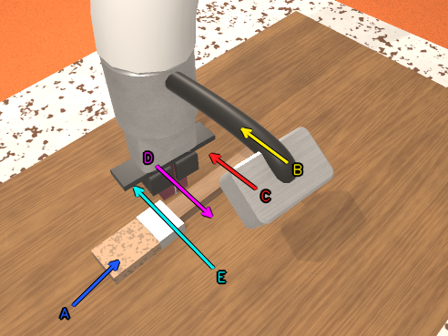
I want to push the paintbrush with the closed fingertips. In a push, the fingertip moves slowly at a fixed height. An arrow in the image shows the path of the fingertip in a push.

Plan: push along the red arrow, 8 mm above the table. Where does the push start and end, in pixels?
From (255, 188) to (211, 155)

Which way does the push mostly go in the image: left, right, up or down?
left

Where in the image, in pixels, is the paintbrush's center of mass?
(182, 208)

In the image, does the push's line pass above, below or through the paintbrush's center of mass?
Above it

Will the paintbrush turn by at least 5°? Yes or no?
Yes
